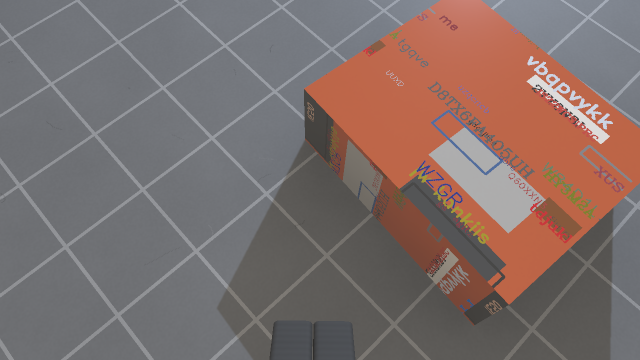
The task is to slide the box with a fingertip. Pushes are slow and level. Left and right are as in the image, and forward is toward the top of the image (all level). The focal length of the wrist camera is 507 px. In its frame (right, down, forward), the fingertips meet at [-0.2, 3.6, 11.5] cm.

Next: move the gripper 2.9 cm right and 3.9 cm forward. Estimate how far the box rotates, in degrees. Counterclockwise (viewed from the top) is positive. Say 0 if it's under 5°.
0
